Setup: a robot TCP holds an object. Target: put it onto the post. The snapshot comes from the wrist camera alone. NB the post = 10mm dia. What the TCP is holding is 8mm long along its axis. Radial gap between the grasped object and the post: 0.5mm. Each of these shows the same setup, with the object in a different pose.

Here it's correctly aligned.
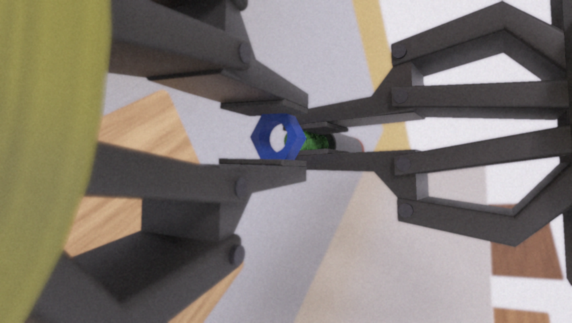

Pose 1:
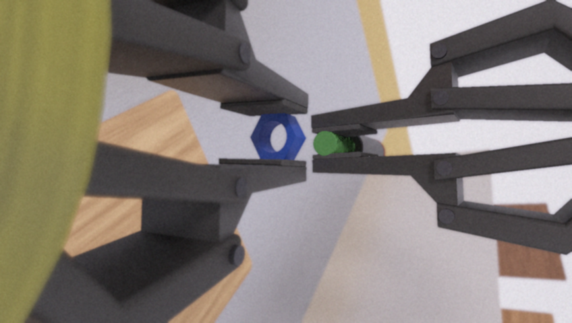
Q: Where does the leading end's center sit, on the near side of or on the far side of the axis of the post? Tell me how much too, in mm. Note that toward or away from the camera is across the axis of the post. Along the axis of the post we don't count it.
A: Far side, 11.8 mm
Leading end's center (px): x=283, y=138
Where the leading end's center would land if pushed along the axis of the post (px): x=296, y=140
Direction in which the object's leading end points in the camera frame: [0.48, 0.02, 0.88]

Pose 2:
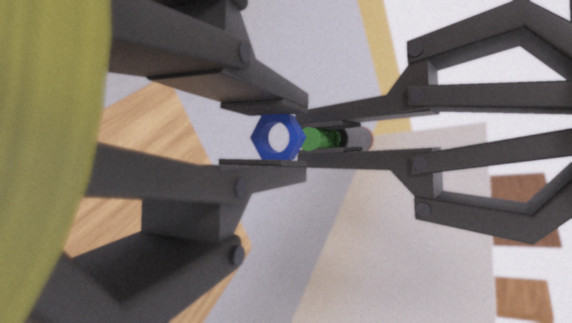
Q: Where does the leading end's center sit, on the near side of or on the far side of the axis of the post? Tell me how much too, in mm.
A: Far side, 5.4 mm
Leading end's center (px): x=282, y=137
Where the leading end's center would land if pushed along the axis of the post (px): x=296, y=137
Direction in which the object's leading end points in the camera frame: [0.34, -0.05, 0.94]

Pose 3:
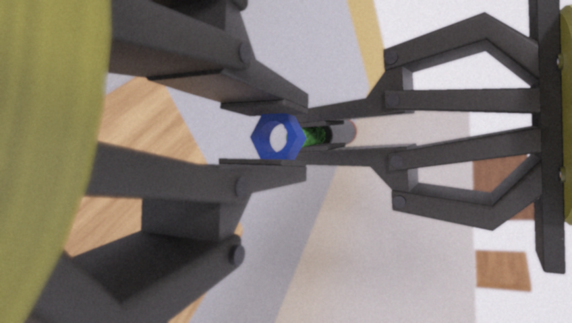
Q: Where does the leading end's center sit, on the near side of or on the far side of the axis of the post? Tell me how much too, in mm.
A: Near side, 3.6 mm
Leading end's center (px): x=283, y=138
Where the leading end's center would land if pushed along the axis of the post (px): x=303, y=136
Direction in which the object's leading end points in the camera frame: [0.43, 0.02, 0.90]

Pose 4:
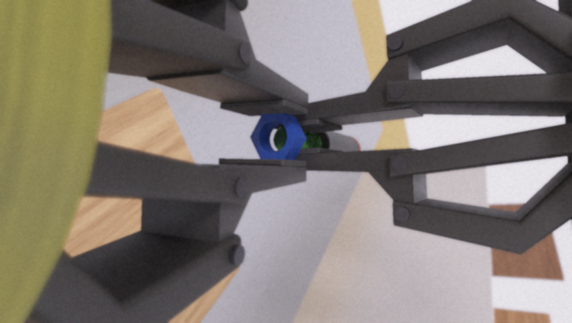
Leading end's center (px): x=283, y=138
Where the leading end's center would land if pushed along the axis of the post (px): x=284, y=139
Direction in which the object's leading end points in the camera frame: [0.44, 0.03, 0.90]

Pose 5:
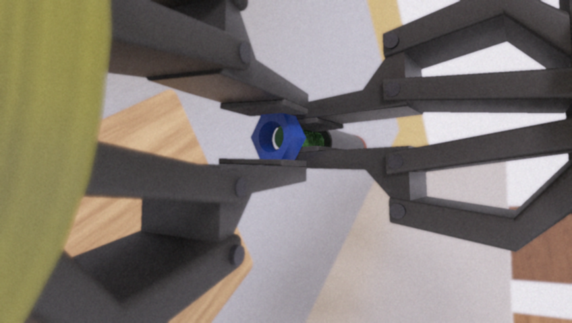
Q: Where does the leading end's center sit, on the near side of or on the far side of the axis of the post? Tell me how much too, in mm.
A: Near side, 1.8 mm
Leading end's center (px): x=284, y=138
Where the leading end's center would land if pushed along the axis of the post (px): x=288, y=139
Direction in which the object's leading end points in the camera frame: [0.58, 0.03, 0.81]

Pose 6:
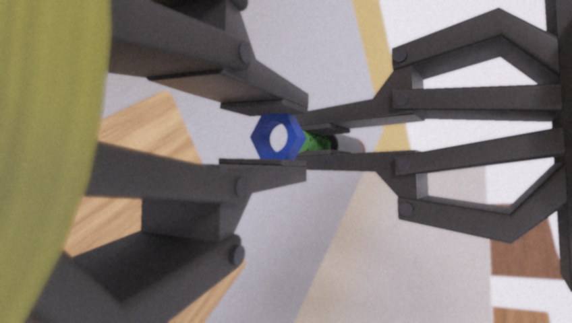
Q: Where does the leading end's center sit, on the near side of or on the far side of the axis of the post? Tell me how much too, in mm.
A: Near side, 0.4 mm
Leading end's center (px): x=283, y=138
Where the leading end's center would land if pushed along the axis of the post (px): x=299, y=141
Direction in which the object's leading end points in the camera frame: [0.43, 0.03, 0.90]

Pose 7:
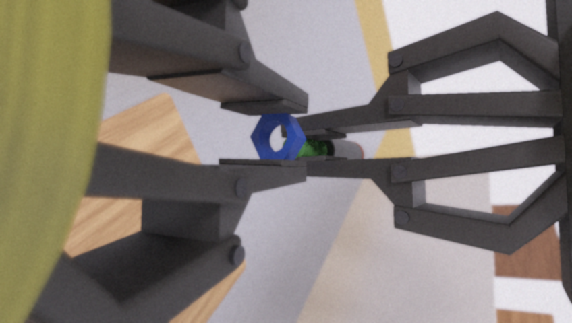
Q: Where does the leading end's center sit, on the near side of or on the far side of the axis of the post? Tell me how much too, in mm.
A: Near side, 0.9 mm
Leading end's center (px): x=283, y=139
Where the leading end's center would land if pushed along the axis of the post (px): x=295, y=141
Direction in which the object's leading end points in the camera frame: [0.44, 0.08, 0.90]
